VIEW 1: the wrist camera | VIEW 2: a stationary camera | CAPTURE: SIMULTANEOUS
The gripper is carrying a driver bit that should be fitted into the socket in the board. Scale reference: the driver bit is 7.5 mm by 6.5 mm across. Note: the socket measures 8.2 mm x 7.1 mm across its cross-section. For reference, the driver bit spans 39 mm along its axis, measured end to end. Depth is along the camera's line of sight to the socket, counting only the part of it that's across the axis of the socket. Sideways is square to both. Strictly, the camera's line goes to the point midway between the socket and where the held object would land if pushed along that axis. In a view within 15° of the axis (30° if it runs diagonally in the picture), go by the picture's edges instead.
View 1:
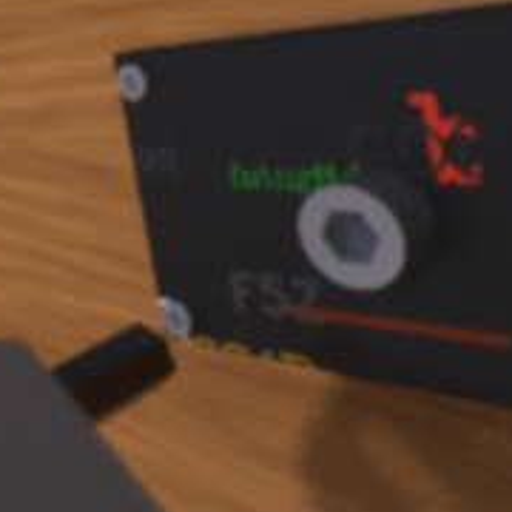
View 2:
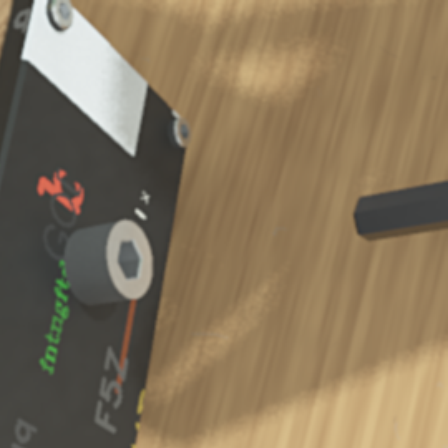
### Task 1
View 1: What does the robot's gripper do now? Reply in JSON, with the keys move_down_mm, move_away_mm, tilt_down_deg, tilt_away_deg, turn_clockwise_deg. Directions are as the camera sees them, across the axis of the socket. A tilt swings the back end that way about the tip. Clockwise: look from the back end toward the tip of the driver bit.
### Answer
{"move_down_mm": -0.2, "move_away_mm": 0.0, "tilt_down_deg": 0, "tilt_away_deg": 0, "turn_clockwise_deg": -18}
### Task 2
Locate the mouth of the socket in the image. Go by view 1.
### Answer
(349, 237)
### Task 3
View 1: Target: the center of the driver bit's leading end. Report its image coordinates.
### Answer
(152, 352)
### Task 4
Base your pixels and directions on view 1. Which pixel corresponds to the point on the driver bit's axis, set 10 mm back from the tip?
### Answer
(92, 387)
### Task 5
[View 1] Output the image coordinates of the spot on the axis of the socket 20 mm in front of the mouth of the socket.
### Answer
(271, 281)
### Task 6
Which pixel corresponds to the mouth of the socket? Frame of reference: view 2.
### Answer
(130, 259)
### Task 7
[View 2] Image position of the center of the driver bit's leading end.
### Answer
(361, 219)
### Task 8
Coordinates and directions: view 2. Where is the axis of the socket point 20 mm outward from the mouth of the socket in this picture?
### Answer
(225, 243)
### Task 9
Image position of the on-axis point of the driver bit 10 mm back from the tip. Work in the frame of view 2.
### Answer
(424, 208)
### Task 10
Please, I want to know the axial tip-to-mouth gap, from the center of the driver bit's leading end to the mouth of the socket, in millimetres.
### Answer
44 mm
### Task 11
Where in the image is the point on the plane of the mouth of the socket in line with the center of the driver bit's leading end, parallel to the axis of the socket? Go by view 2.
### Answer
(130, 259)
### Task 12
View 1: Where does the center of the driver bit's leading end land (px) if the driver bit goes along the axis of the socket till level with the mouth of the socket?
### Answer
(349, 238)
